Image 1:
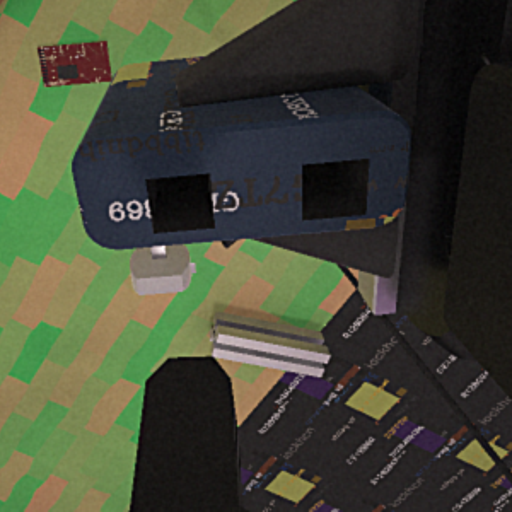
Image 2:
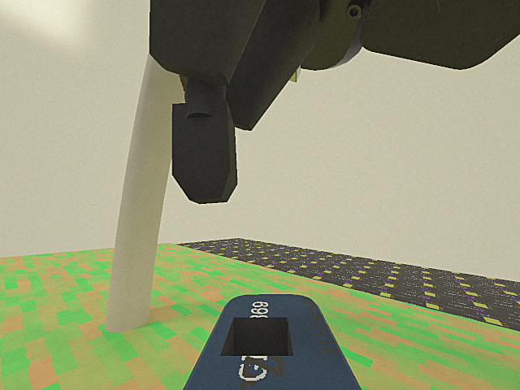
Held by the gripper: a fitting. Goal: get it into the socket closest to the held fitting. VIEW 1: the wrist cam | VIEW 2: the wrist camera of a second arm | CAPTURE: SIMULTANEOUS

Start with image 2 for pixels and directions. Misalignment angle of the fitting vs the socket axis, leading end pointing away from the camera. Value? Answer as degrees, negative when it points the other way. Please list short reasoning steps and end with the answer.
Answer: If it were straight, the fitting would be seen about 94° from end-on
It's seen about 99° from end-on
Its tail end leans 99 - 94 = 5° away from the camera, so its leading end points toward the camera
Final answer: -5
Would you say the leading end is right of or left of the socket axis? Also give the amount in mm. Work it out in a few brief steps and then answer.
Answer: Leading end at [209, 201], socket at [258, 333]
Gap along the axis ≈ 24.1 mm
Pushed straight in, it lands at [207, 334]
Its miss has a component of 52.2 px left
Scale that way ≈ 5.63 px/mm
Offset = 52.2 / 5.63 = 9.3 mm
Final answer: 9.3 mm left
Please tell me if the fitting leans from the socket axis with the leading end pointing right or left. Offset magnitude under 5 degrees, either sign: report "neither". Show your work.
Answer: Leading end at [209, 201]
20 mm back along its center line: [207, 106]
If it were straight, that would be at [211, 102]
The difference has a component of 5.4 px left
At about 5.08 px/mm, that's 5.4 / 5.08 = 1.1 mm
Its tail end leans asin(1.1 / 20) = 3° that way, so its leading end points right
Final answer: neither
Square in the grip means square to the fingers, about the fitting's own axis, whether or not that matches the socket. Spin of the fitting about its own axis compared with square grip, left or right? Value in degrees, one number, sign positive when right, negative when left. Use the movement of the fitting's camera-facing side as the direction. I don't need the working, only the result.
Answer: 9
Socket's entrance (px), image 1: [181, 204]
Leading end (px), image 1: [193, 371]
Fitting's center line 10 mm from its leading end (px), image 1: [192, 464]
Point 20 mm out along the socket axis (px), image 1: [184, 289]
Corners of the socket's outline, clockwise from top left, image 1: [145, 179], [210, 173], [215, 228], [153, 233]
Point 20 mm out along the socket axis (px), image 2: [258, 222]
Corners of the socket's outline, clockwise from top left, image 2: [233, 317], [287, 317], [293, 355], [220, 355]
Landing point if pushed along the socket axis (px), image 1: [187, 247]
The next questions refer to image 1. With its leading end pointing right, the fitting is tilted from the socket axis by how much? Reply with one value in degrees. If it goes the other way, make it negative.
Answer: 4
